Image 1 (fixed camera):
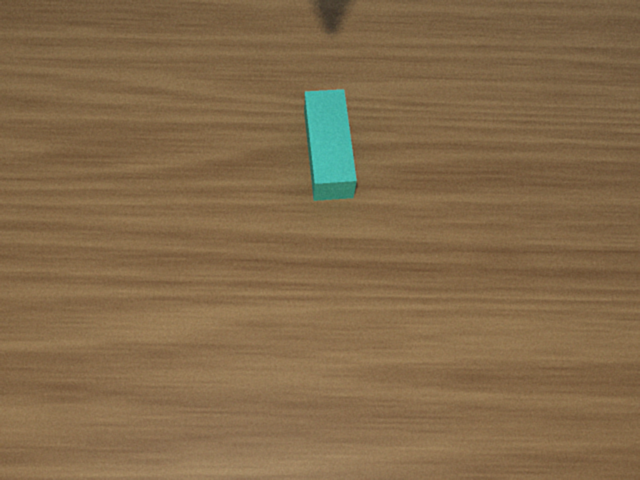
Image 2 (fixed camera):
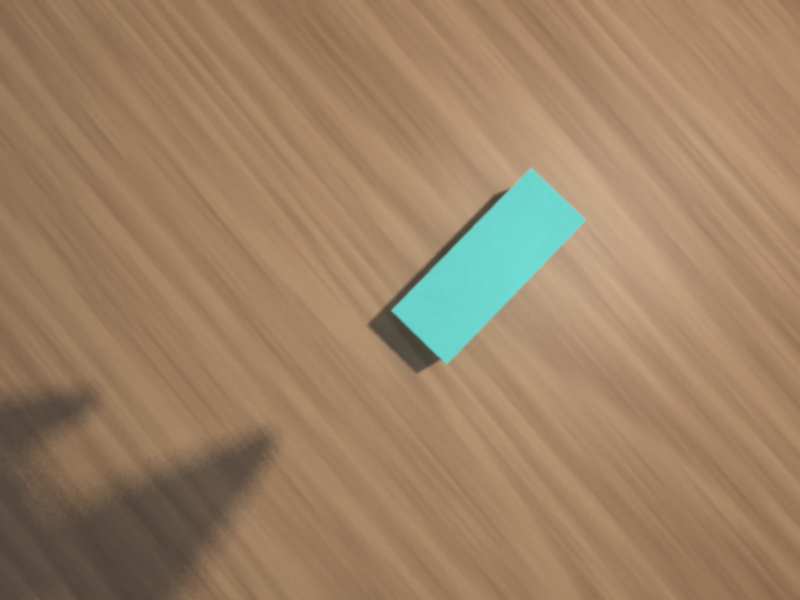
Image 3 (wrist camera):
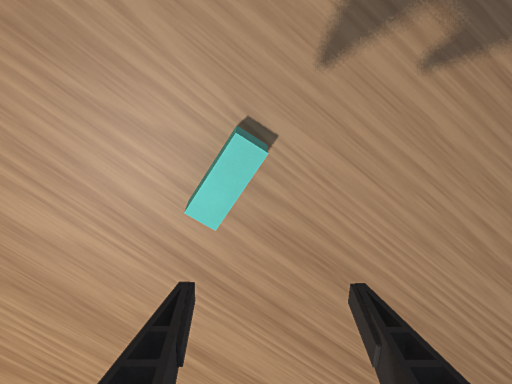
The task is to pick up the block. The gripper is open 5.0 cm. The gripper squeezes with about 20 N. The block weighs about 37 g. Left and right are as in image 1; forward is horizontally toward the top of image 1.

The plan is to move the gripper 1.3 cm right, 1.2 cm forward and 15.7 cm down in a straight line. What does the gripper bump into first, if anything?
The block
